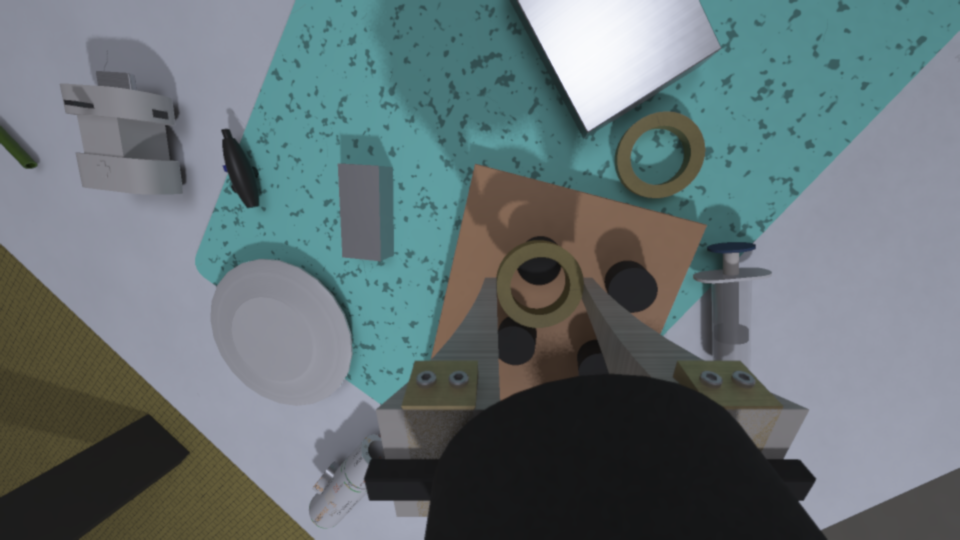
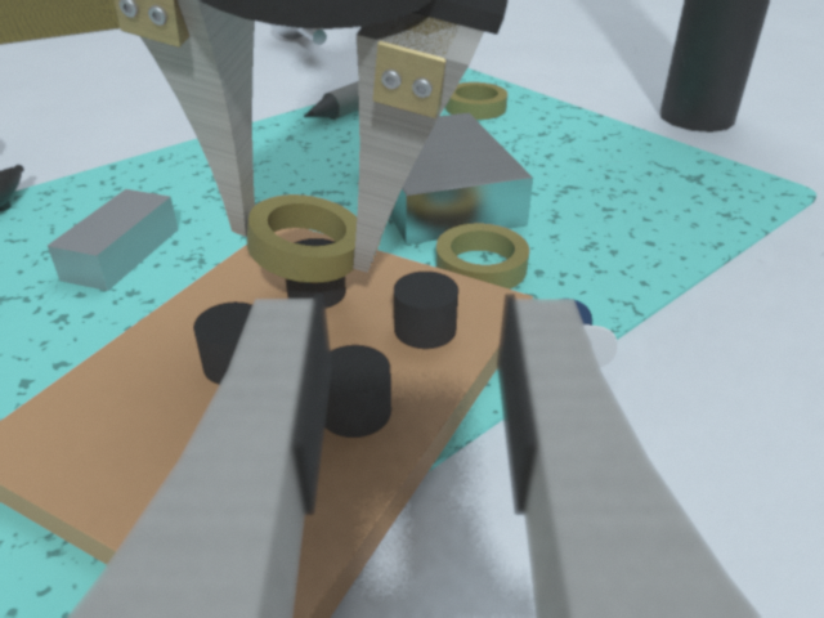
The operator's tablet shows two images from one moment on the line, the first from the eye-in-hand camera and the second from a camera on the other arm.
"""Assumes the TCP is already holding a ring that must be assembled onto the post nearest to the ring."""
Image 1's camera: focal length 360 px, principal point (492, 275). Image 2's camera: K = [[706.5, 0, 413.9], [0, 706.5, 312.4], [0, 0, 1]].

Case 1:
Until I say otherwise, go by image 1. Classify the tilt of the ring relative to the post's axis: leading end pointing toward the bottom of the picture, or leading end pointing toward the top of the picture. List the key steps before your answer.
Leading end at (537, 281)
10 mm back along its center line: (540, 285)
If it were straight, that would be at (535, 286)
The difference has a component of 0.8 px toward the top of the picture
At about 1.99 px/mm, that's 0.8 / 1.99 = 0.4 mm
Its tail end leans asin(0.4 / 10) = 2° that way, so its leading end points toward the bottom of the picture
=> down
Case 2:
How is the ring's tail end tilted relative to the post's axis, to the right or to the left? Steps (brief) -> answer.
Leading end at (537, 281)
10 mm back along its center line: (540, 285)
If it were straight, that would be at (535, 286)
The difference has a component of 4.2 px to the right
At about 2.09 px/mm, that's 4.2 / 2.09 = 2.0 mm
Its tail end leans asin(2.0 / 10) = 12° that way, so its leading end points to the left
=> right
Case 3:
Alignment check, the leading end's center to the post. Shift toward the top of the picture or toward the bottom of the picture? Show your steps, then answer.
Leading end at (537, 281), post at (538, 263)
Gap along the axis ≈ 6.7 mm
Pushed straight on, it lands at (537, 277)
Its miss has a component of 14.3 px toward the bottom of the picture
Scale that way ≈ 1.85 px/mm
Offset = 14.3 / 1.85 = 7.7 mm
=> up
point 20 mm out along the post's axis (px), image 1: (536, 272)
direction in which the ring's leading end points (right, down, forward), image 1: [-0.03, -0.21, 0.98]
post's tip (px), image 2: (313, 253)
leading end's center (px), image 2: (303, 249)
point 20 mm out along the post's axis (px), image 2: (308, 208)
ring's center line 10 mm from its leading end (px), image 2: (307, 226)
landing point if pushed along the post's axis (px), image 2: (305, 264)
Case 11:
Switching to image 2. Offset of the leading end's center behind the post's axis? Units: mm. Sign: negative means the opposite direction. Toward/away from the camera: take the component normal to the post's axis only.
-7.0
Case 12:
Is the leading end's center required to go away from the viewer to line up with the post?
yes
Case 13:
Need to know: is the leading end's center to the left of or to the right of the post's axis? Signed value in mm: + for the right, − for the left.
-3.3
